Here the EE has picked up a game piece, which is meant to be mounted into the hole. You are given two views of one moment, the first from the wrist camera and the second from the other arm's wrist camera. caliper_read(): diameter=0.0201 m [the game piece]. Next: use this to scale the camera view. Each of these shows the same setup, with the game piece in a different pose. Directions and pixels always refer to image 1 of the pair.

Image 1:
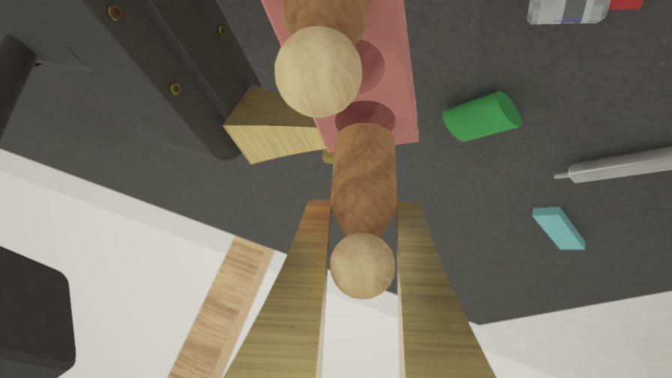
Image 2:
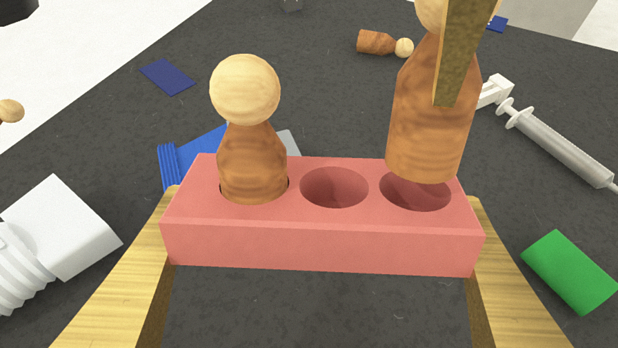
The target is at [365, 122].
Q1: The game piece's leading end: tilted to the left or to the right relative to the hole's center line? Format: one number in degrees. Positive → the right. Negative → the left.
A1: 0
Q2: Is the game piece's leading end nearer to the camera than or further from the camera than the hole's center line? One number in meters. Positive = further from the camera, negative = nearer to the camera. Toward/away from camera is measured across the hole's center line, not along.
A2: 0.0000

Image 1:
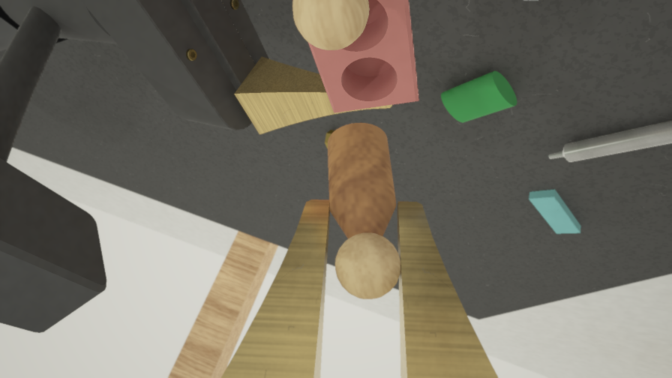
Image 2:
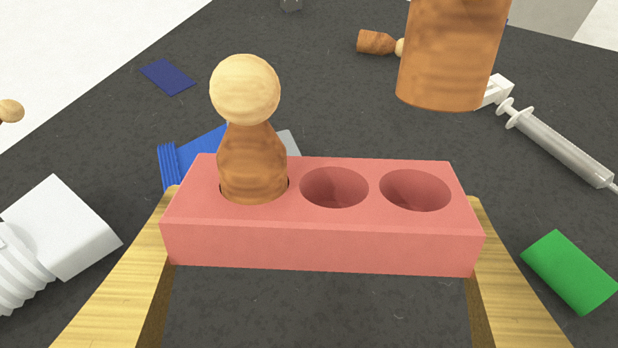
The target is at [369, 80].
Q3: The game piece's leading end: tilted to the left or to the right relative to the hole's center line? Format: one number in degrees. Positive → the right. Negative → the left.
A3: -5
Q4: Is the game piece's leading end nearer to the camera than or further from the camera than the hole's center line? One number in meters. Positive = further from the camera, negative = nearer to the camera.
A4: 0.0002

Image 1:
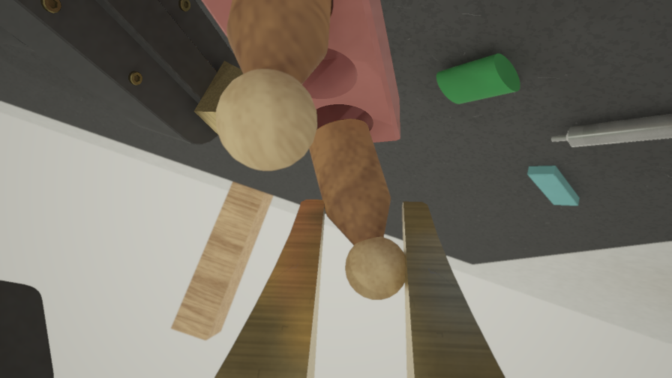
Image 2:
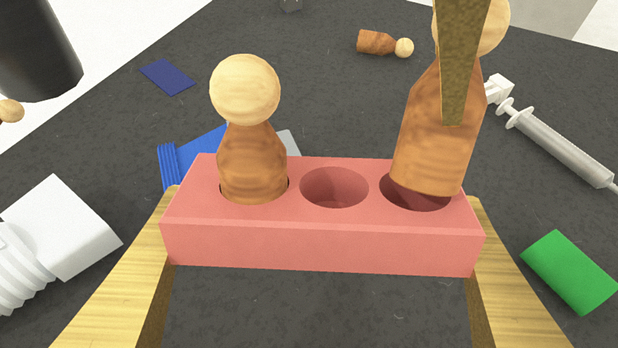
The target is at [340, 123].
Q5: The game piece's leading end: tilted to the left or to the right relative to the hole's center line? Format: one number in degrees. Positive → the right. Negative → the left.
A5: -17
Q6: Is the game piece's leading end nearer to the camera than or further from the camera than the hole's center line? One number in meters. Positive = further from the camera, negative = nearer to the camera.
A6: 0.0019

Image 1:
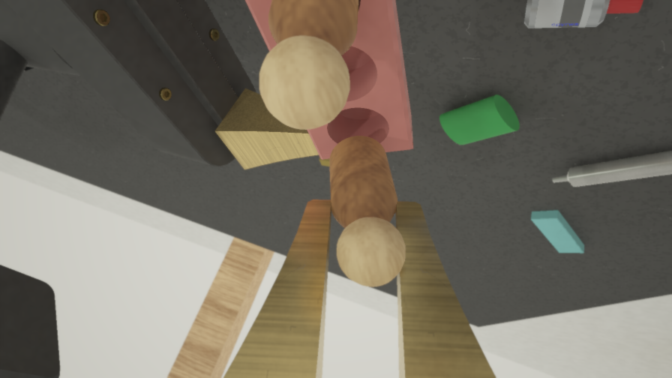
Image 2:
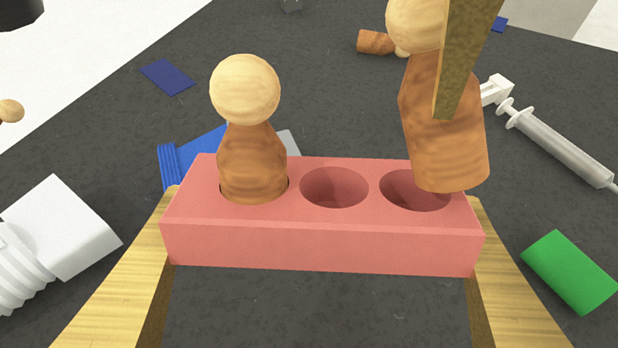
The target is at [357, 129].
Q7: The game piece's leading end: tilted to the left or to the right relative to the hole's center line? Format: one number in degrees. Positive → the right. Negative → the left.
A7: -5
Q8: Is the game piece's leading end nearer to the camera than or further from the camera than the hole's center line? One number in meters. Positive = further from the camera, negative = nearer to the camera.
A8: 0.0089
